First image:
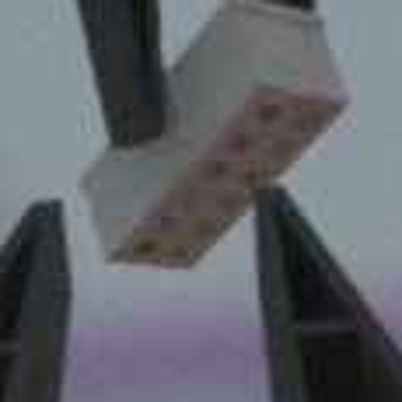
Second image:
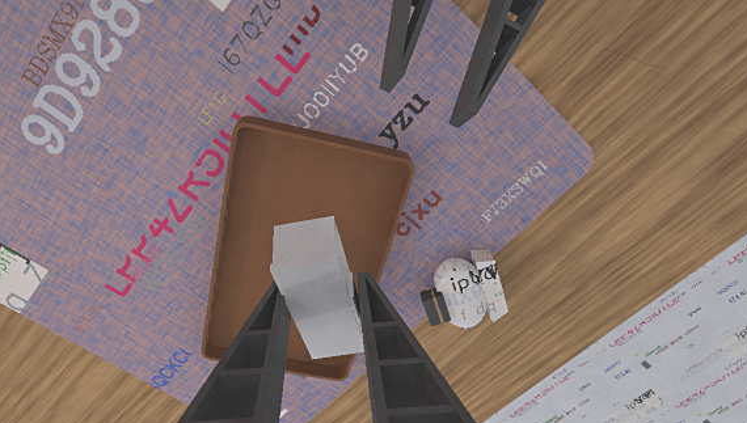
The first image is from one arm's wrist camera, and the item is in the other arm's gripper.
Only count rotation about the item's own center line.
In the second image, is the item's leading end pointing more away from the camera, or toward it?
away
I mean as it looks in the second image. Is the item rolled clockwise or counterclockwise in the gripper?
counterclockwise
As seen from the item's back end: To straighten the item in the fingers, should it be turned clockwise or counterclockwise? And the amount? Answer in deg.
clockwise, 8°
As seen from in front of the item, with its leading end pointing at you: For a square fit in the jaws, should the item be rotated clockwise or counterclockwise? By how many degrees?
counterclockwise, 8°
